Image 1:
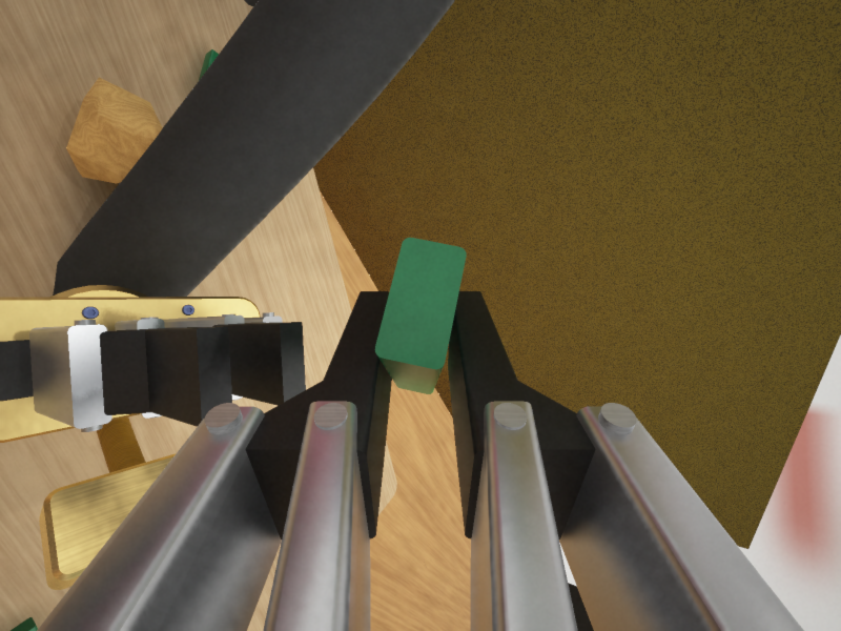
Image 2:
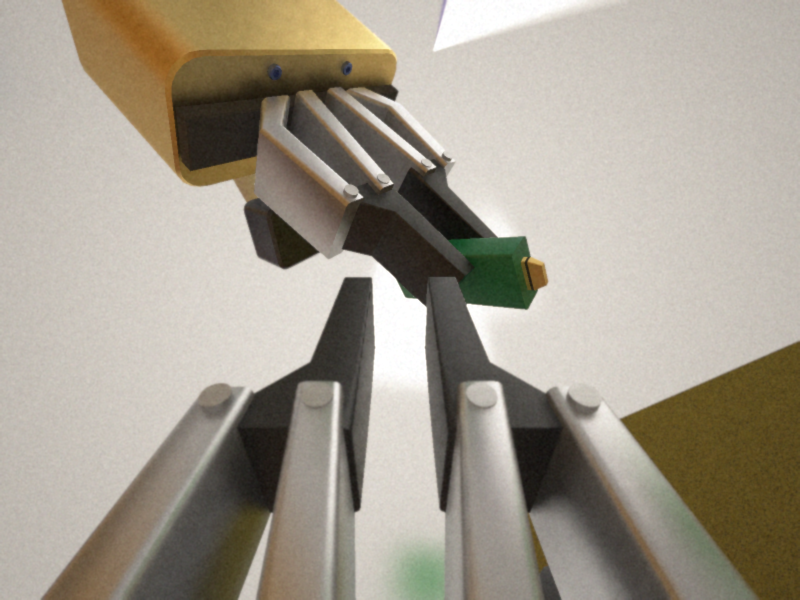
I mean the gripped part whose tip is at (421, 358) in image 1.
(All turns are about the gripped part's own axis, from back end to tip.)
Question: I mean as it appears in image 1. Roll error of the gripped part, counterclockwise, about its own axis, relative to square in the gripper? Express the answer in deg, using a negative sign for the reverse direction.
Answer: -12
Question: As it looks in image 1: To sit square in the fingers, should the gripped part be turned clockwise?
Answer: no
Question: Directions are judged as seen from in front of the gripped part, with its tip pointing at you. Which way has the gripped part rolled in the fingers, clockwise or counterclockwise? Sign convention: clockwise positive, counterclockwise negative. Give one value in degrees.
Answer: -12
